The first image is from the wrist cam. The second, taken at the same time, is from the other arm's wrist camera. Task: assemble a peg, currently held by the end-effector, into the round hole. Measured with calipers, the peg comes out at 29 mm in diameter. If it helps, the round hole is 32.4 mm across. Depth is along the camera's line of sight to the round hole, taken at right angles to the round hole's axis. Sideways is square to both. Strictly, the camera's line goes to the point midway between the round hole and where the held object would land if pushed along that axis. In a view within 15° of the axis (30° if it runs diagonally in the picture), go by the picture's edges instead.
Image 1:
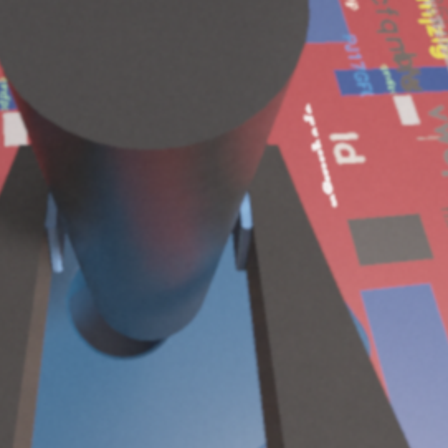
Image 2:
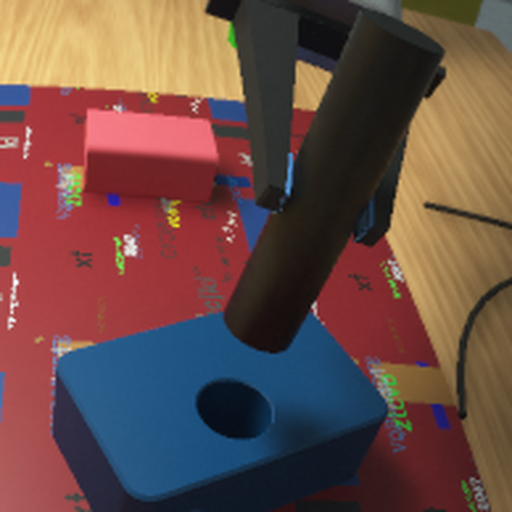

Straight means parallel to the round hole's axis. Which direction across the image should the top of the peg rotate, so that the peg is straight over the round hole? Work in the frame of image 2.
Left
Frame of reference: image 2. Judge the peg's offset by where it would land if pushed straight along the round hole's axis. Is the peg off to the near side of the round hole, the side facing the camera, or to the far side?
far
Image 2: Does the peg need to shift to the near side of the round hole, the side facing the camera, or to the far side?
near
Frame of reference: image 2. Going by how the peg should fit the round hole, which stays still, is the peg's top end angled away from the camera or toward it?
The top end is angled 6 degrees away from the camera.
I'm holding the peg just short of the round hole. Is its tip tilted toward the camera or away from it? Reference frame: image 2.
Toward the camera.
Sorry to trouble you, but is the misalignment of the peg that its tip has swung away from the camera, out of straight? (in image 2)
No
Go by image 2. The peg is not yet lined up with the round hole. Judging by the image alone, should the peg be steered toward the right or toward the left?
Toward the right
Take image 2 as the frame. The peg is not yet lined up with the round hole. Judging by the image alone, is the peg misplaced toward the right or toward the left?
Toward the left
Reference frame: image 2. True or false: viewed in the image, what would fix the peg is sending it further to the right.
True
